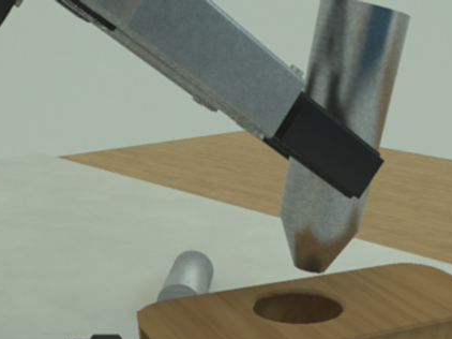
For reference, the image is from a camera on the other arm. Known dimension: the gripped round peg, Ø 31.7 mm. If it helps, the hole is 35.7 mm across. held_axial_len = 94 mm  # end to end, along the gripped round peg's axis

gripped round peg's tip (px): (309, 268)
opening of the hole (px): (298, 305)
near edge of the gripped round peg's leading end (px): (309, 272)
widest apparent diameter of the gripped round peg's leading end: 32 px
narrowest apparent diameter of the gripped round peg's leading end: 8 px
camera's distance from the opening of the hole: 29.3 cm
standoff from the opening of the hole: 12.5 mm
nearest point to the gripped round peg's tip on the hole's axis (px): (298, 274)
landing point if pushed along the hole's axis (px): (308, 297)
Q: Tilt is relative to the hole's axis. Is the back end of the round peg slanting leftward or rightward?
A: It slants rightward.
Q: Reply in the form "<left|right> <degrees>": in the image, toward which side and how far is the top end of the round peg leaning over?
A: right 11
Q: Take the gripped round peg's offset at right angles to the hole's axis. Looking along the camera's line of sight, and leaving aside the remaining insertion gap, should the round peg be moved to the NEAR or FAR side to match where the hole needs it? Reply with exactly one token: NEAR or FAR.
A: NEAR
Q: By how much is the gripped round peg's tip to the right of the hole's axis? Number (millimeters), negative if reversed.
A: 4.1
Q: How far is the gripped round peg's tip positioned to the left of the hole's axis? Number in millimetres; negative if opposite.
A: -4.1
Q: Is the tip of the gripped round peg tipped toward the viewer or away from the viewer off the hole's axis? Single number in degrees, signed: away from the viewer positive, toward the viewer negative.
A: -4
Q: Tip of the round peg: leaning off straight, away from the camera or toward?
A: Toward
